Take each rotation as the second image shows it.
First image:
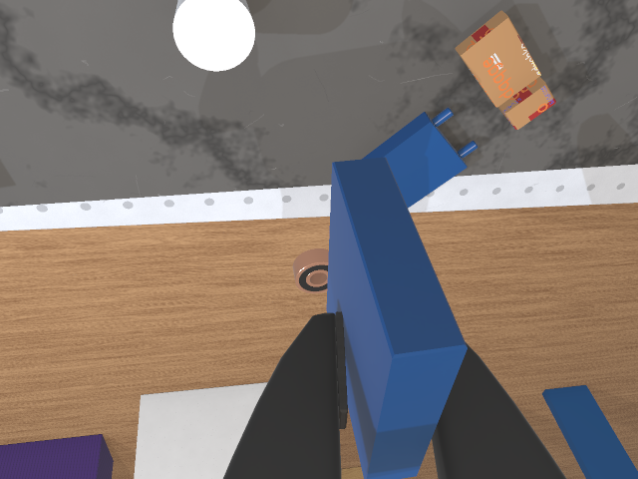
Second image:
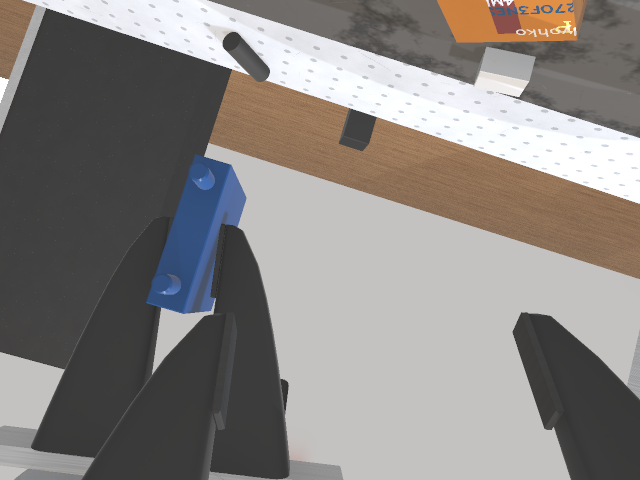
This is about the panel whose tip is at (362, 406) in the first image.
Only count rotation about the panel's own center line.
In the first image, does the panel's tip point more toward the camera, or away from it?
away

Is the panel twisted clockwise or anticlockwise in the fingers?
clockwise
